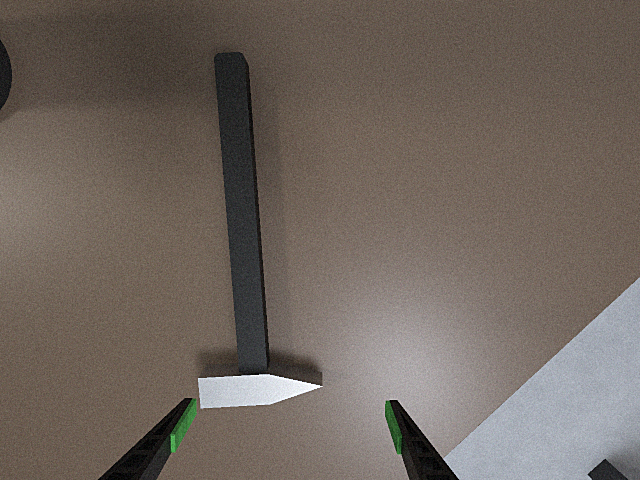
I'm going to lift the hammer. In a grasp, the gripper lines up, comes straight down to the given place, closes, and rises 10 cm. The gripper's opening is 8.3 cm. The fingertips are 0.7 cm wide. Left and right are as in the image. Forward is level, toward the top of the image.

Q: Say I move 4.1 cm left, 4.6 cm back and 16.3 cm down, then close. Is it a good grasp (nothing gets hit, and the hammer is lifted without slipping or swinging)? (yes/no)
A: yes

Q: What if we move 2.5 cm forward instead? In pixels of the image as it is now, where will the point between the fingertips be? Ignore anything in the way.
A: (290, 352)

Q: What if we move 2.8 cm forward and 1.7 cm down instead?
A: (293, 332)
